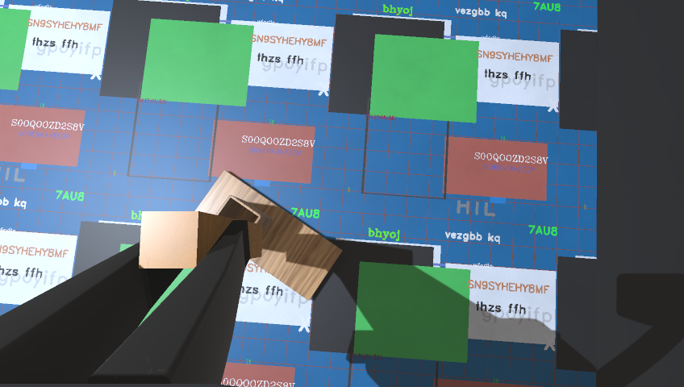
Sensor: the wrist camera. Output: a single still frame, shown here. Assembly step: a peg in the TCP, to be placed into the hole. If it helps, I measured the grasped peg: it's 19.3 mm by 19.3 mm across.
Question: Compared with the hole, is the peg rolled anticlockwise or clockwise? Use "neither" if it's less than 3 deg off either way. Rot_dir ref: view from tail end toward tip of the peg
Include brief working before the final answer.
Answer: Across its tip, its midline runs from (245, 256) to (246, 224)
Matched to the hole, that would run from (236, 253) to (255, 227)
So it's rolled about 34° anticlockwise
So: anticlockwise

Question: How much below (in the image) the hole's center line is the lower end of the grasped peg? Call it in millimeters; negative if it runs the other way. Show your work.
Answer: Tip at (246, 240), hole at (234, 221)
Gap along the axis ≈ 8.0 mm
Pushed straight in, it lands at (249, 240)
Its miss has a component of 19.4 px toward the bottom of the picture
Scale that way ≈ 1.59 px/mm
Offset = 19.4 / 1.59 = 12.2 mm
So: 12.2

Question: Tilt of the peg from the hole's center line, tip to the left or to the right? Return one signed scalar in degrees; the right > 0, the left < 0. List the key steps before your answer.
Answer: Tip at (246, 240)
50 mm back along its center line: (221, 240)
If it were straight, that would be at (221, 240)
The difference has a component of 0.0 px to the left
At about 2.06 px/mm, that's 0.0 / 2.06 = 0.0 mm
Its tail end leans asin(0.0 / 50) = 0° that way
So: 0

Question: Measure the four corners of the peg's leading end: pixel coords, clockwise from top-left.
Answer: (230, 224), (262, 224), (261, 256), (229, 256)

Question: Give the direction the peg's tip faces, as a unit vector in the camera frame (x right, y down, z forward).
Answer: [0.00, 0.11, 0.99]

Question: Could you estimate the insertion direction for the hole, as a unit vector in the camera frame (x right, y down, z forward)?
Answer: [0.00, 0.11, 0.99]
